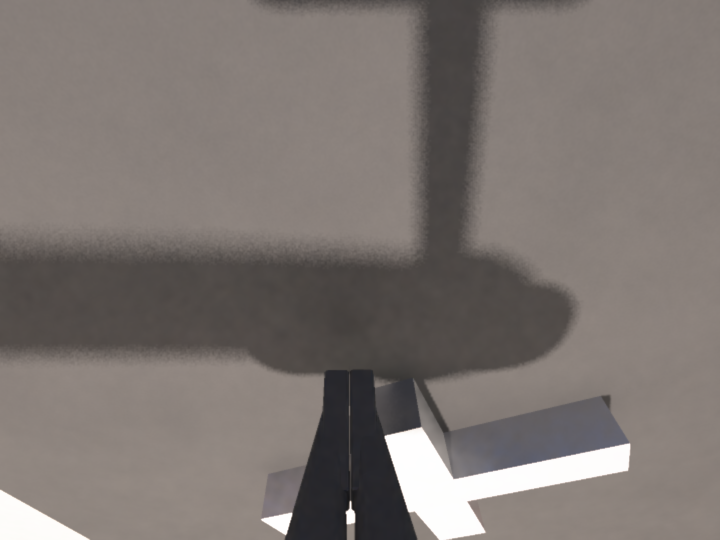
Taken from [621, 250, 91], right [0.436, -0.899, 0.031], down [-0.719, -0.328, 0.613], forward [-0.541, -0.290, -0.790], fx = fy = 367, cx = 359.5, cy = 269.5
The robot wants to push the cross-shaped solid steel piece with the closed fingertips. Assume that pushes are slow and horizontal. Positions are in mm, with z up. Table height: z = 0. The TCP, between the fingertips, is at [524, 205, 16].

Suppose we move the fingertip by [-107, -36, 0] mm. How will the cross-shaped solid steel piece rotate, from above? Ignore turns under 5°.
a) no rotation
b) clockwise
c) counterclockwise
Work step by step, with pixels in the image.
The push goes from [349, 382] to [326, 511].
In the image, it goes mostly down.
The center of mass is at [428, 472]. Projected to the push's height, it's at [430, 483].
The push's line passes left of the center of mass.
Pushing down, left of the center of mass, turns it counterclockwise.
Answer: c

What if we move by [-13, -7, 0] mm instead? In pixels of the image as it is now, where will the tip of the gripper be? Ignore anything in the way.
[351, 407]

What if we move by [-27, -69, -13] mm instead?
[461, 426]
